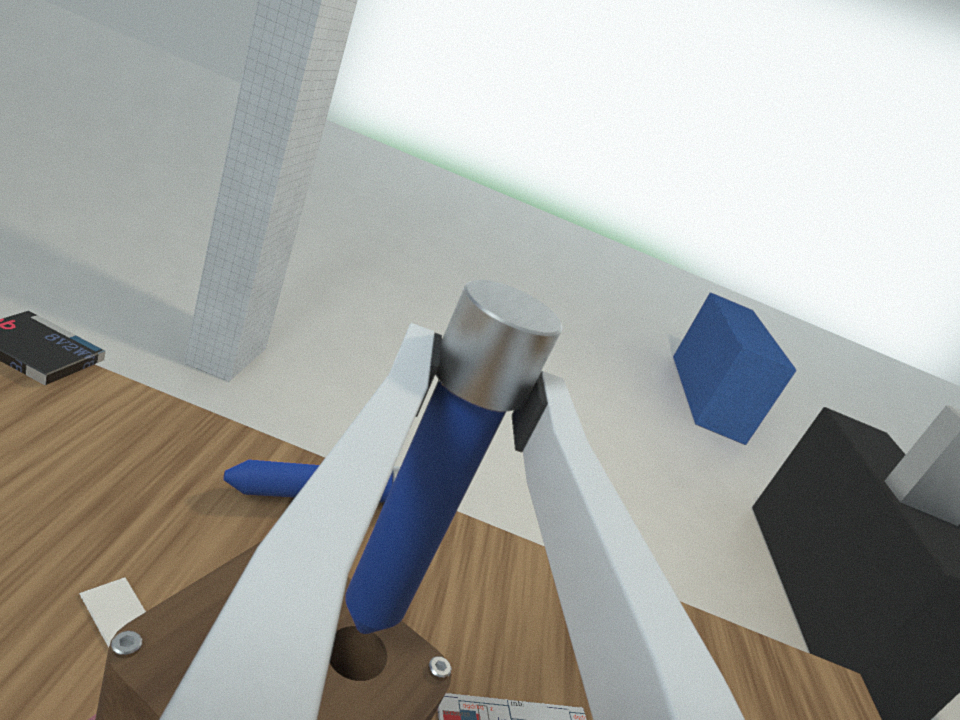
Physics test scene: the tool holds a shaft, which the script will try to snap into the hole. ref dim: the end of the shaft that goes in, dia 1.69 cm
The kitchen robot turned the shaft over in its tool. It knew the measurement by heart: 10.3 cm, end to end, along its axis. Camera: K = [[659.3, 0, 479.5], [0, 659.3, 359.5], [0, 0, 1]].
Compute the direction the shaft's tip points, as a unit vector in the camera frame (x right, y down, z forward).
[-0.38, 0.83, 0.42]

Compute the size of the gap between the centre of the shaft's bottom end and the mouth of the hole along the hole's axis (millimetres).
10 mm

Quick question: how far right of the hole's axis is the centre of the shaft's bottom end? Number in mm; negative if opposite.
-1

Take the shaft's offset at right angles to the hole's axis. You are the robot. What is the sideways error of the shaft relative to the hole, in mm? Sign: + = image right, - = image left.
-1 mm

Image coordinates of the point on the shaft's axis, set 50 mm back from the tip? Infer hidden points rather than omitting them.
(427, 491)

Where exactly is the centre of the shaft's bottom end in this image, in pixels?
(364, 626)

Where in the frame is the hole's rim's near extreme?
(346, 678)

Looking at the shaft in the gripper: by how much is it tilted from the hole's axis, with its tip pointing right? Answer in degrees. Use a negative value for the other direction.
-1

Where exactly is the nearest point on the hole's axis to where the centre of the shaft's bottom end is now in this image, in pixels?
(367, 628)

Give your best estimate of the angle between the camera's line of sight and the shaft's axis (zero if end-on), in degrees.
42 degrees

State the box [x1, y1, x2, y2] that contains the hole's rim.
[326, 626, 387, 681]

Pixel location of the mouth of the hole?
(357, 652)

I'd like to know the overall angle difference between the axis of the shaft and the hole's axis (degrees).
1 degree

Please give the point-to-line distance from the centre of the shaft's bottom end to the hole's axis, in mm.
1 mm
